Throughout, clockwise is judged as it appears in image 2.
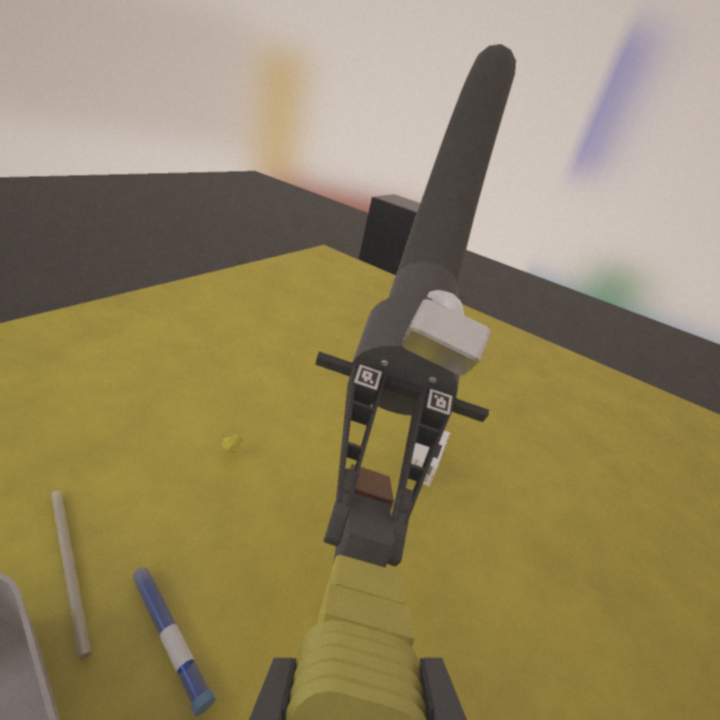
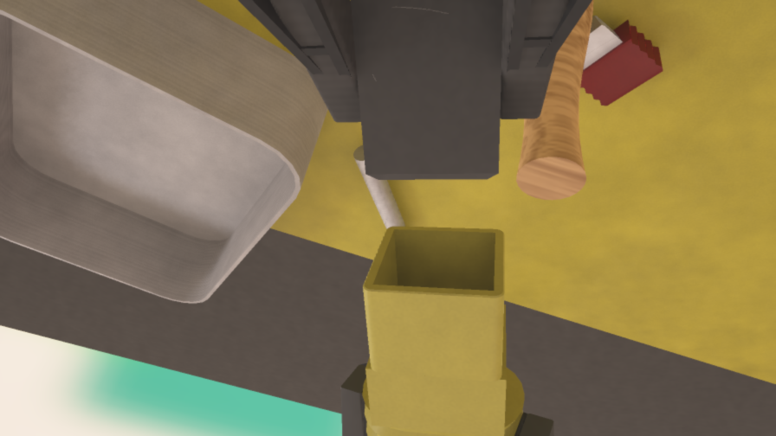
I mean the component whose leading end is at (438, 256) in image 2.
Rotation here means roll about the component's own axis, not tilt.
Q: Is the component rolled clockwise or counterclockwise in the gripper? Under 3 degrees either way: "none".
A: counterclockwise
